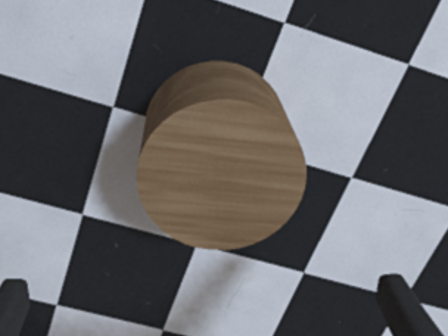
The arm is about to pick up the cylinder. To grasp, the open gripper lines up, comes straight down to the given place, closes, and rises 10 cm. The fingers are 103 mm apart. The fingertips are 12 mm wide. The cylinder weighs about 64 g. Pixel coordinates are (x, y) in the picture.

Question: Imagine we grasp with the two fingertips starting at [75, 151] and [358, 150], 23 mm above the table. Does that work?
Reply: Yes
